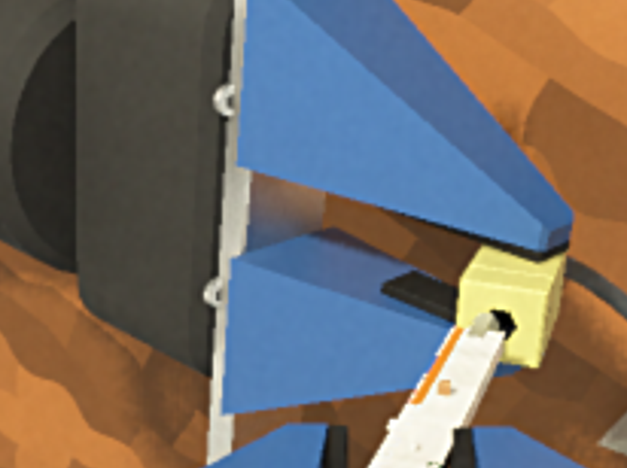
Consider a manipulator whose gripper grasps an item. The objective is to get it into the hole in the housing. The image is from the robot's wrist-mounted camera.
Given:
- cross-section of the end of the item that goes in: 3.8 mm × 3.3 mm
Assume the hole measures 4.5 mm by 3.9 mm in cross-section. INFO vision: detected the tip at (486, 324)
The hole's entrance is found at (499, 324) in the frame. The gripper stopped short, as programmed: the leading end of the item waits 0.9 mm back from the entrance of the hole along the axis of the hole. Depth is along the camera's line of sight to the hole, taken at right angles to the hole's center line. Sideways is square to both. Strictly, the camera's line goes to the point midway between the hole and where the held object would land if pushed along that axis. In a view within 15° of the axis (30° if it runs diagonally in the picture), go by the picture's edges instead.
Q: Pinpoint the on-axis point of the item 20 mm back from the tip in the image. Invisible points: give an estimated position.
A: (451, 388)
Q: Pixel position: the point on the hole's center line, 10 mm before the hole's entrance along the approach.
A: (485, 352)
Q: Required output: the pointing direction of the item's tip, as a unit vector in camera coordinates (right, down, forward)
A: [0.32, -0.38, 0.87]
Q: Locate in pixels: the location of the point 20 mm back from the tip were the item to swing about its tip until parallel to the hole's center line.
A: (454, 384)
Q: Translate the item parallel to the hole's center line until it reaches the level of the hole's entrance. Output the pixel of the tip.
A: (487, 321)
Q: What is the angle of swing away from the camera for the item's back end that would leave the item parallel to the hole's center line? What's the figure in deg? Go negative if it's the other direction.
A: -2
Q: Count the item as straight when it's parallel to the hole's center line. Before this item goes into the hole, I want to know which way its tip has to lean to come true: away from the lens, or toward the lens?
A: Away from the lens
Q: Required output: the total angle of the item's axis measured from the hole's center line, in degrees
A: 2
